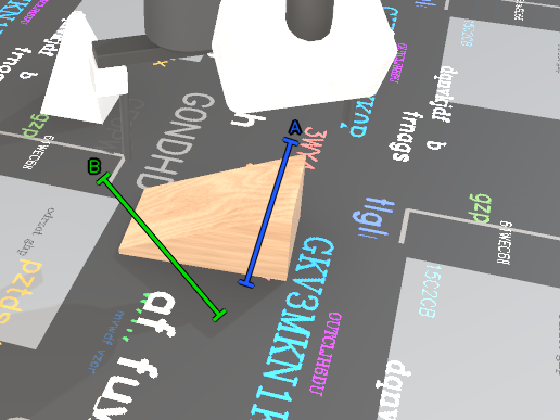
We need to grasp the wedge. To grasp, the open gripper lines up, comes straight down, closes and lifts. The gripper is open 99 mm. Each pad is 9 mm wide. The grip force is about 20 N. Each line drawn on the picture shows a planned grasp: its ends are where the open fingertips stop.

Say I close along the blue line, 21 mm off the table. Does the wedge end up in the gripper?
Yes
